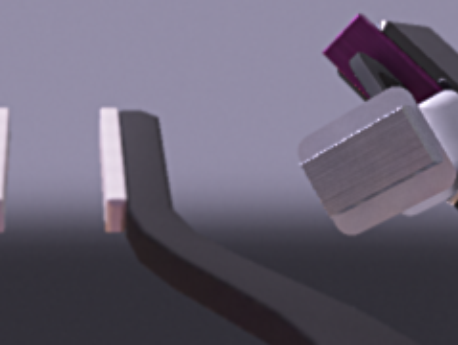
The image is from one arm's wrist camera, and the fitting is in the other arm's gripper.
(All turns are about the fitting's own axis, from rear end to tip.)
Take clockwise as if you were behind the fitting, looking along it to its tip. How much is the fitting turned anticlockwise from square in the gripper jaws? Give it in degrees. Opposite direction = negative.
15
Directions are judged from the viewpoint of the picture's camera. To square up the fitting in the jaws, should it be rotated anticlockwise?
yes
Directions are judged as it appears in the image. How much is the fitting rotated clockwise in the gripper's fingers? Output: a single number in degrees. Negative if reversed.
15
